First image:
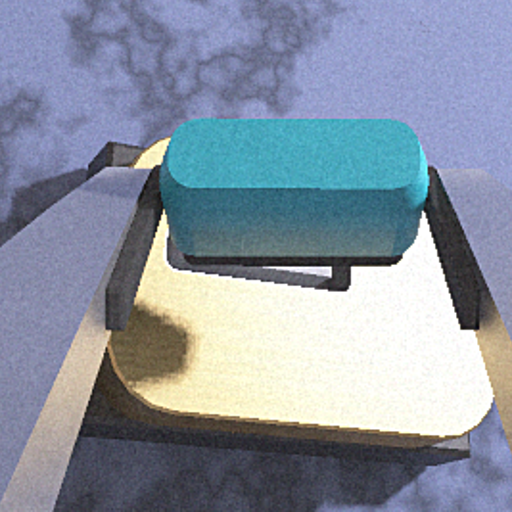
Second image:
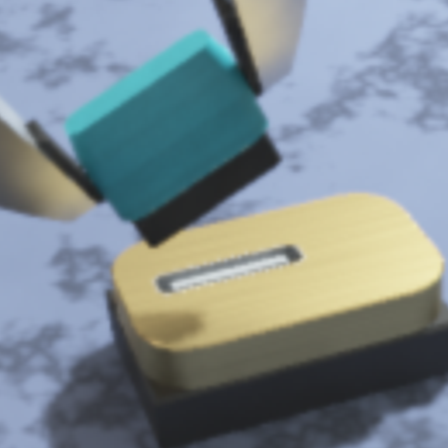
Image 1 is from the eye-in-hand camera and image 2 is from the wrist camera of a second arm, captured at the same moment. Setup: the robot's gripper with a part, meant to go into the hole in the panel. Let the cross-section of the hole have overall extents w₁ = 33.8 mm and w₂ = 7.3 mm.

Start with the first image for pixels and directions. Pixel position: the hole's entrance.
(261, 258)
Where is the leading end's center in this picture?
(293, 243)
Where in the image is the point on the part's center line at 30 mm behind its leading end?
(294, 154)
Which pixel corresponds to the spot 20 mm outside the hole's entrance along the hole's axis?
(311, 226)
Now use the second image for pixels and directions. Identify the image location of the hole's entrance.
(229, 268)
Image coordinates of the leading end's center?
(213, 200)
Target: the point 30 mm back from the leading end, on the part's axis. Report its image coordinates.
(137, 84)
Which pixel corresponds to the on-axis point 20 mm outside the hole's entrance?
(222, 190)
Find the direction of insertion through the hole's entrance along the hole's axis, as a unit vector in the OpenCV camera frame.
[0.04, 0.73, 0.68]
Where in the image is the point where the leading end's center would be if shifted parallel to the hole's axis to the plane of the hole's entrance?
(221, 278)
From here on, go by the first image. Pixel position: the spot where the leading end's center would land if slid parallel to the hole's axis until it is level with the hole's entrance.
(245, 274)
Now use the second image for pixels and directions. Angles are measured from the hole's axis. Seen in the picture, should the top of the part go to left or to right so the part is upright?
right
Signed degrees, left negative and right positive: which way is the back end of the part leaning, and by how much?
-24°
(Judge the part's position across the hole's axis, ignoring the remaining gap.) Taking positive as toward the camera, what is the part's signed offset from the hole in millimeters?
+3.6 mm
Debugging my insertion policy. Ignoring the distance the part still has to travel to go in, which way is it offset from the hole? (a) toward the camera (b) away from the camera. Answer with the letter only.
a
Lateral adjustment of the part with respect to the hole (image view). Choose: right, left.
Right
